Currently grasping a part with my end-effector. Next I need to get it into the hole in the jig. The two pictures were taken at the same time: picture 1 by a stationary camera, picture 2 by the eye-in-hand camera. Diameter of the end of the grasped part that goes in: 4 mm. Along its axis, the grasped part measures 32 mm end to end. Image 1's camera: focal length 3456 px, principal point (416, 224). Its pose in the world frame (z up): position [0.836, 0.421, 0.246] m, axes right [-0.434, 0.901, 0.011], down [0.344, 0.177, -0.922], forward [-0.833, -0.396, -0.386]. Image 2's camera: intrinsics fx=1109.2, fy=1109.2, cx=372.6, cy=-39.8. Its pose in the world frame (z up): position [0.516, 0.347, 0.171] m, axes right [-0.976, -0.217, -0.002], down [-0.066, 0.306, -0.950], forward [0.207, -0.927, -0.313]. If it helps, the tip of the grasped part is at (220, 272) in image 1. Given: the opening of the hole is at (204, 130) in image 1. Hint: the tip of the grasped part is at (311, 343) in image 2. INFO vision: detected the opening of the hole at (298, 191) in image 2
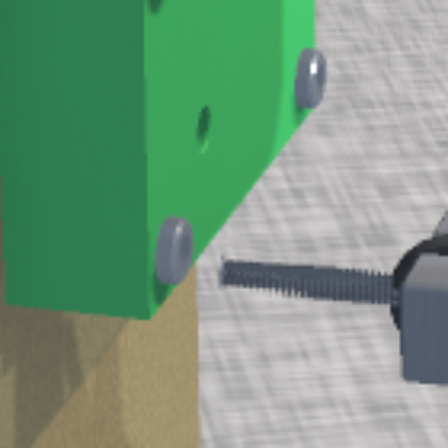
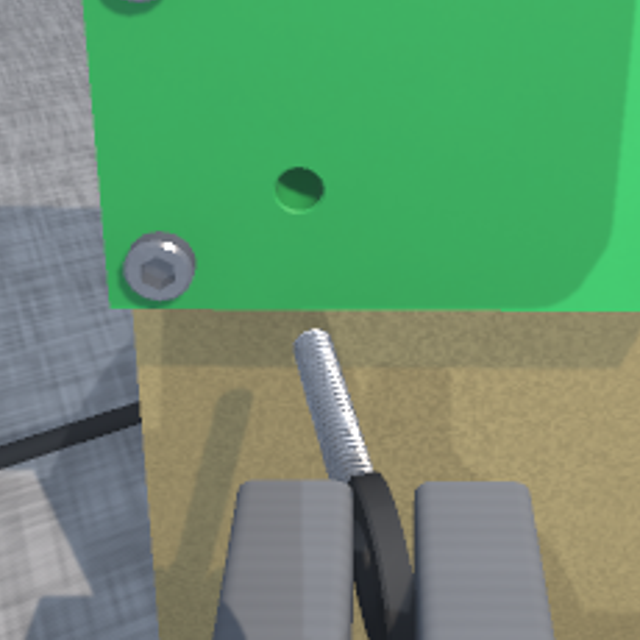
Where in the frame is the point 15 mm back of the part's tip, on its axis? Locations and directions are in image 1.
(361, 287)

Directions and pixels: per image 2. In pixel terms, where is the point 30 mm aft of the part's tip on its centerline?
(397, 627)

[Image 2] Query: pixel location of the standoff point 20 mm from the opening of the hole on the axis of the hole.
(280, 321)

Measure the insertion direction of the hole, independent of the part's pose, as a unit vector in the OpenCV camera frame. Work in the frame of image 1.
[-0.97, -0.10, 0.22]

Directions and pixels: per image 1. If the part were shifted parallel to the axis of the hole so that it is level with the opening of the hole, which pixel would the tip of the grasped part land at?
(208, 270)

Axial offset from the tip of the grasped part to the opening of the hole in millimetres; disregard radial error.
1.3 mm

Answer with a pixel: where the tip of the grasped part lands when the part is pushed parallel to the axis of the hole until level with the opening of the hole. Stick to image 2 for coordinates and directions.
(312, 335)

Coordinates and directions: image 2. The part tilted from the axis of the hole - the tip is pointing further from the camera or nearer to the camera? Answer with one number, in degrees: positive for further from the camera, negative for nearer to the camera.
-5

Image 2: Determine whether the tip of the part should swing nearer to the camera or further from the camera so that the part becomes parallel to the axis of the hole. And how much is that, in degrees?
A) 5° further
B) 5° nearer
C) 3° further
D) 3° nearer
A

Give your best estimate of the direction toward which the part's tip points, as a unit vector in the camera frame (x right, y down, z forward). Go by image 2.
[-0.26, -0.41, 0.87]

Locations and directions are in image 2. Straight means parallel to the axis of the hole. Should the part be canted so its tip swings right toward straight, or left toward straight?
Right

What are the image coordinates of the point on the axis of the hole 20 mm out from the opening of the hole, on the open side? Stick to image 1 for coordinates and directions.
(391, 148)

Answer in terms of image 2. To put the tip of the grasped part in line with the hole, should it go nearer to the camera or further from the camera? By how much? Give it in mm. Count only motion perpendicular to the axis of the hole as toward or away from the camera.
nearer, 16.1 mm

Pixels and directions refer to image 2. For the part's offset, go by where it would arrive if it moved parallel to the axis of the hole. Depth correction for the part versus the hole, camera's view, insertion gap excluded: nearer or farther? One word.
nearer

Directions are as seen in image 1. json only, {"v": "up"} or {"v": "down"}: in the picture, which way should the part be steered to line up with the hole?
{"v": "up"}
